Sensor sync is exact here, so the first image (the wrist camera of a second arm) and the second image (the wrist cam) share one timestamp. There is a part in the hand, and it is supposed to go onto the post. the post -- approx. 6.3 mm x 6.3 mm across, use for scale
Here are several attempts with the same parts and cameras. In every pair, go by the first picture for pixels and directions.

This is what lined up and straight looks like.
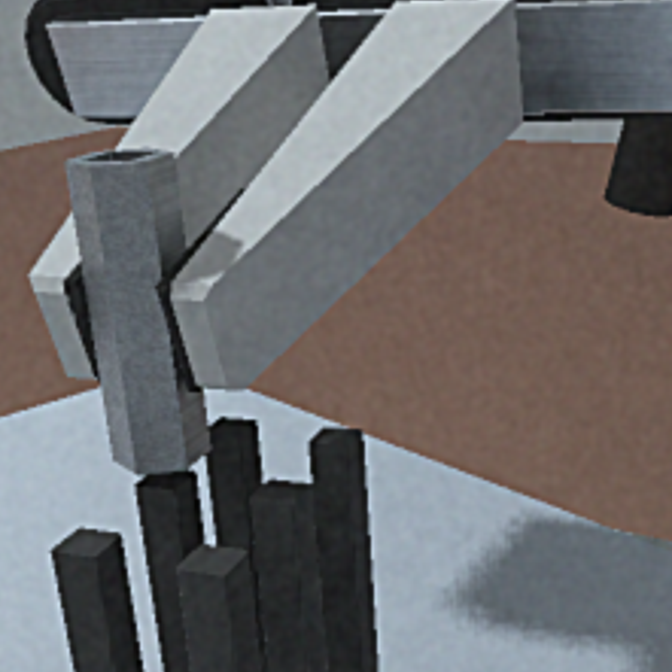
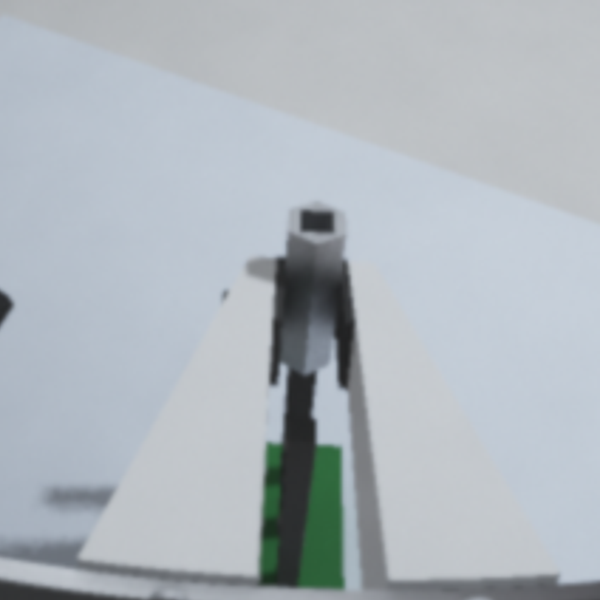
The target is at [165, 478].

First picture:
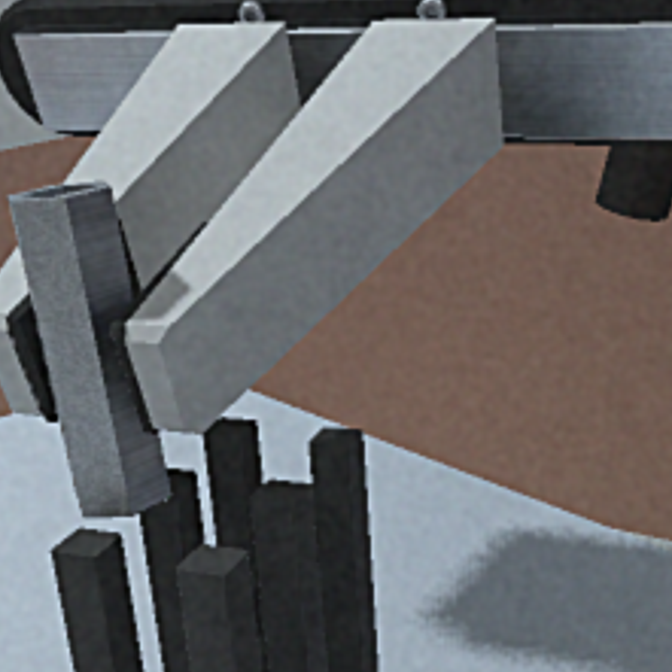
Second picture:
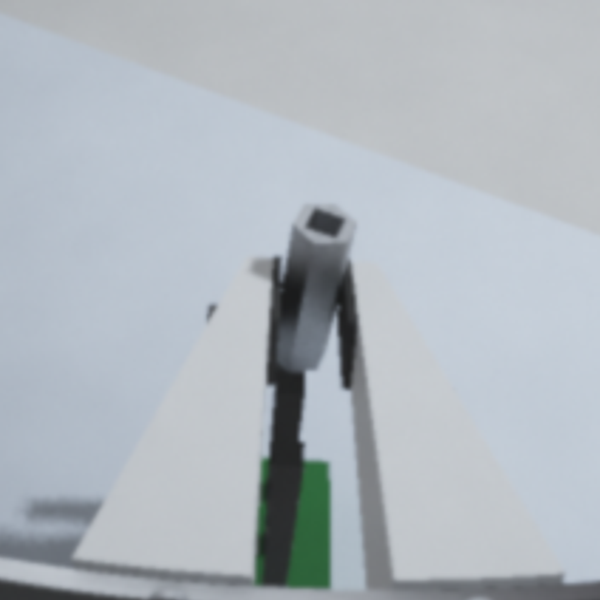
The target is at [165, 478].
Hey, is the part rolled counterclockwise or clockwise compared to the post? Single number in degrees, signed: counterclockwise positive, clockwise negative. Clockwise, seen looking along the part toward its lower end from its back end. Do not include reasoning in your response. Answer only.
-18.8

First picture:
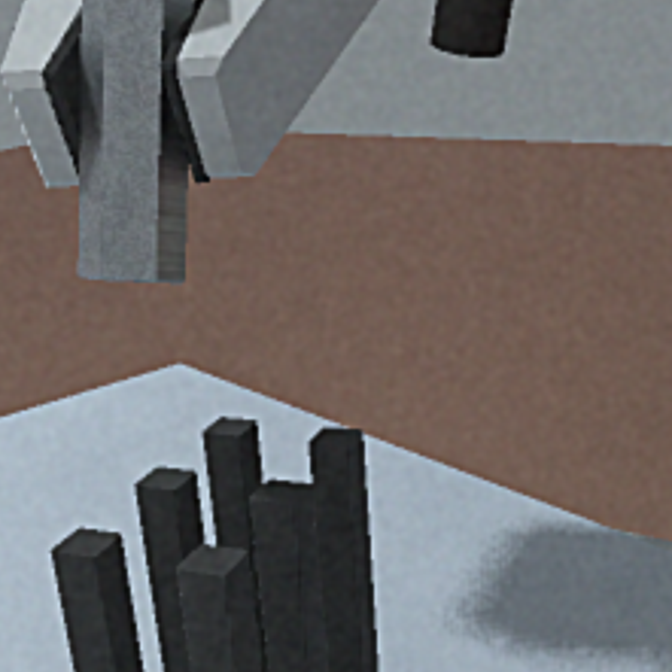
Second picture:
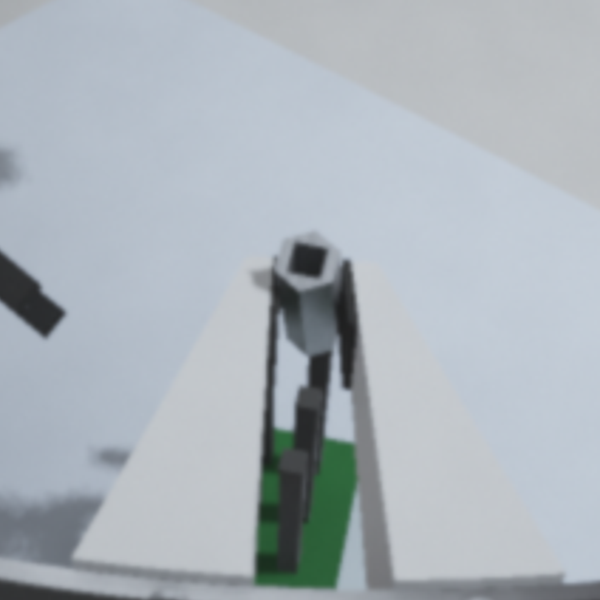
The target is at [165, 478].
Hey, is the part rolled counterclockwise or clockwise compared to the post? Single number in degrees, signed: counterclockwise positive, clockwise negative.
-2.2

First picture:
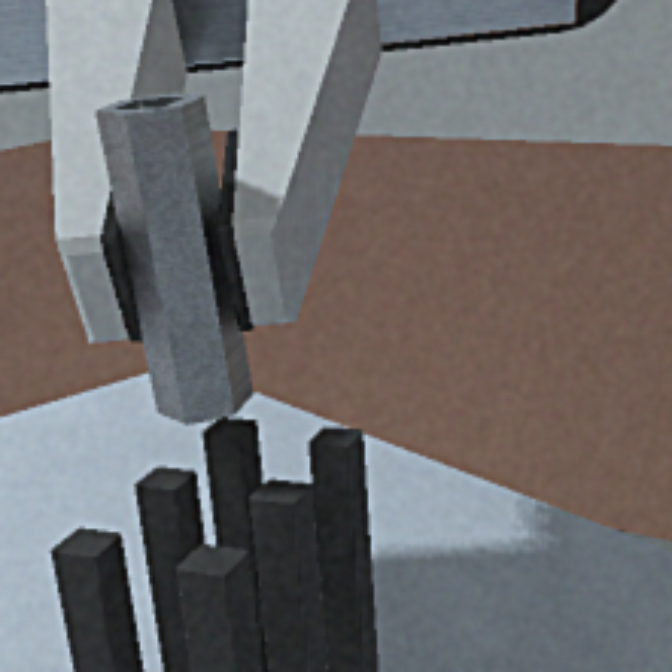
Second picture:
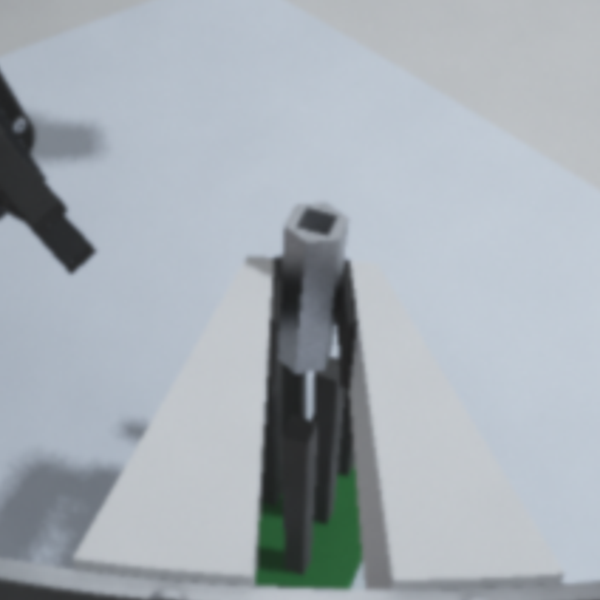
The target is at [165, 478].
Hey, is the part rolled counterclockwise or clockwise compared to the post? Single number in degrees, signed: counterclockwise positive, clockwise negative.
3.9

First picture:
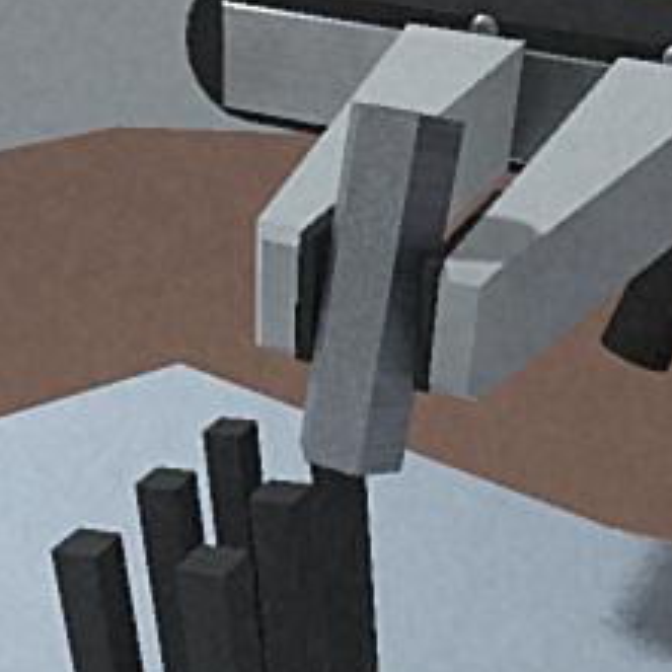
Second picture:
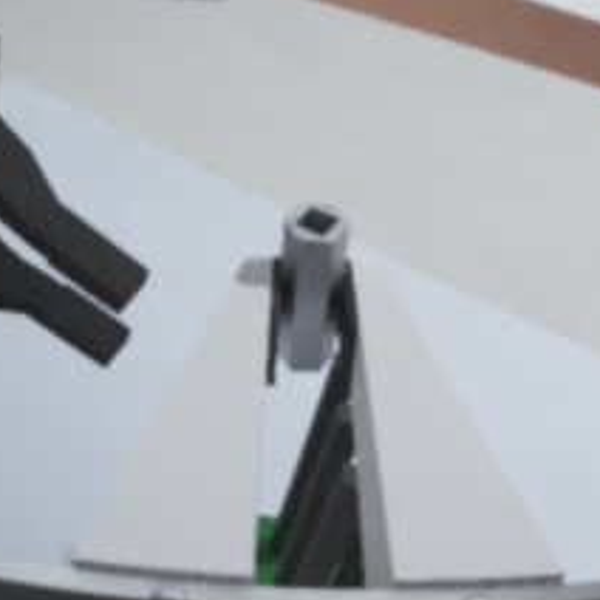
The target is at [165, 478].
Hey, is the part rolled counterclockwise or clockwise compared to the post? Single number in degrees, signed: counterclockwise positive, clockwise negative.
-30.6

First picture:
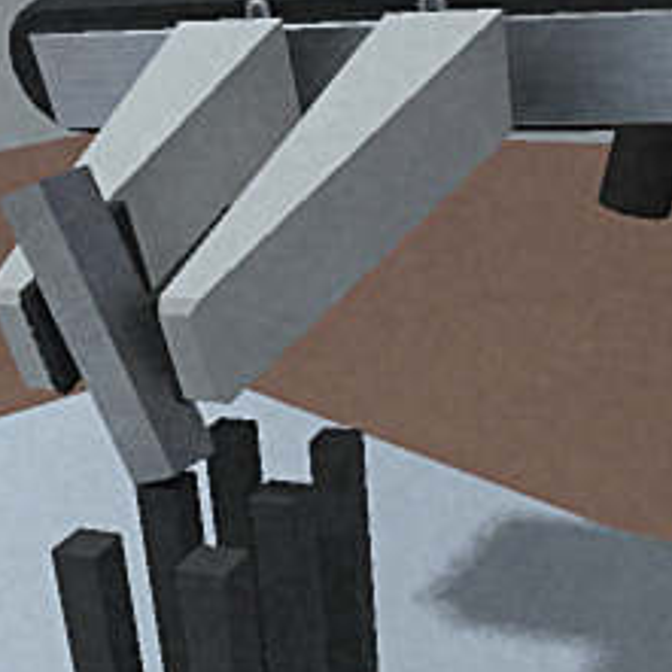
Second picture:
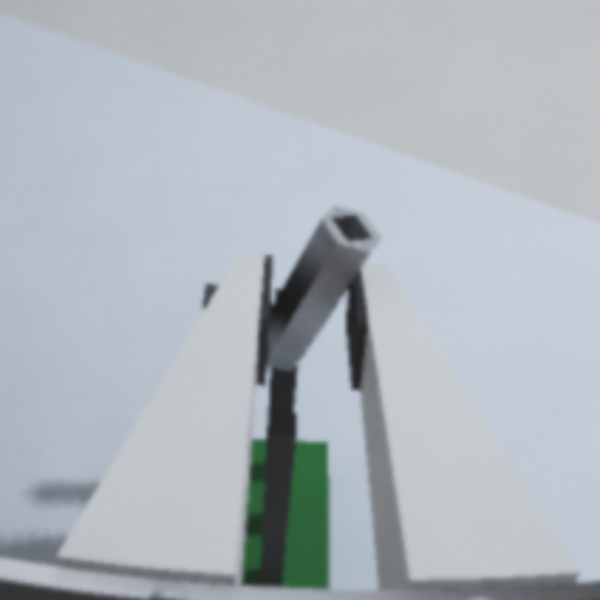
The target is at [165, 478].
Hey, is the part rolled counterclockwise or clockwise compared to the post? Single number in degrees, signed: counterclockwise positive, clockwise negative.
31.8
